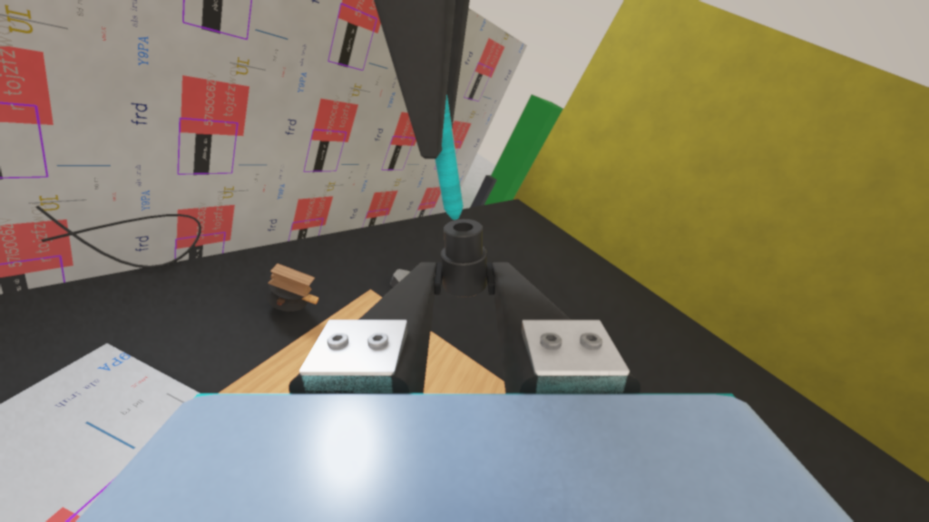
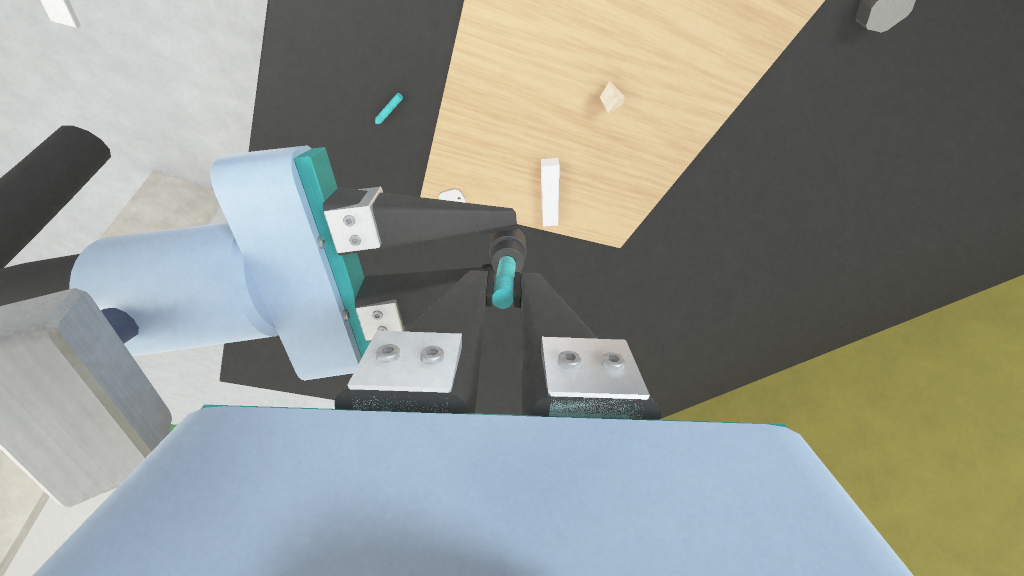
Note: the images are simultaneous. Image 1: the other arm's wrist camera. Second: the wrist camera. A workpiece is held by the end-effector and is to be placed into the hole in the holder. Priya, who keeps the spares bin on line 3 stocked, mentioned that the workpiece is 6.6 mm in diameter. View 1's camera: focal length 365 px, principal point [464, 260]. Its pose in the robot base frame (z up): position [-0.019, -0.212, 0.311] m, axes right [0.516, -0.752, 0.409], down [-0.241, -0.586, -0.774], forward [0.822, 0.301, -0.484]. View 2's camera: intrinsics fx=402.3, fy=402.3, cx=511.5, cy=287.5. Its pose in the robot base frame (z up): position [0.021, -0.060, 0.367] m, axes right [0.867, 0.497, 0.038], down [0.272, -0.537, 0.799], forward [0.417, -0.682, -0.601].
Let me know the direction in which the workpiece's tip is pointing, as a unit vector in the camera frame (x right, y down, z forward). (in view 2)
[0.03, -0.37, 0.93]
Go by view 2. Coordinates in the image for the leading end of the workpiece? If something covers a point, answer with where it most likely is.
[507, 260]
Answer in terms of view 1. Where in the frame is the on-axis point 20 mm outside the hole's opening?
[461, 169]
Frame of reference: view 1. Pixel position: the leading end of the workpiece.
[455, 217]
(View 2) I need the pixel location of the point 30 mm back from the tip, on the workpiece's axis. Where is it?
[503, 288]
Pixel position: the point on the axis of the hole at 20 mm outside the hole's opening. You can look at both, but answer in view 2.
[507, 285]
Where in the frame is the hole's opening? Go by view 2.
[507, 263]
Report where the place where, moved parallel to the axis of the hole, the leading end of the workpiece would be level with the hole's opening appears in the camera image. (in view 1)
[455, 226]
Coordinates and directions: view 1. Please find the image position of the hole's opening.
[463, 227]
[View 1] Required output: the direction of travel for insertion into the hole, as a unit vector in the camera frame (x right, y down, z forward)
[0.02, 0.85, 0.53]
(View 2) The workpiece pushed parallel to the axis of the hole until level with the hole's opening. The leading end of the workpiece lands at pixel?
[507, 257]
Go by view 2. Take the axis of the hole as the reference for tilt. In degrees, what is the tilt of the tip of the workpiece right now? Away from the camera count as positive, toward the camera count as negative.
+6°
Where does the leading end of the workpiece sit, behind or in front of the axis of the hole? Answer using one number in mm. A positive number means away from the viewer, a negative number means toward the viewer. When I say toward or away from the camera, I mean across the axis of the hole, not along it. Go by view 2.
-3
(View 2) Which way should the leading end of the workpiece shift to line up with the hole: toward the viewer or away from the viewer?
away
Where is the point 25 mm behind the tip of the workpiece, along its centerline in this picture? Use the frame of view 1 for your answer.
[443, 142]
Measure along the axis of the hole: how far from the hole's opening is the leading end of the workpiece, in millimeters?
3 mm
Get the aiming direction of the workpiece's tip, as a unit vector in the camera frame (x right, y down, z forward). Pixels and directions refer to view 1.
[0.13, 0.83, 0.54]
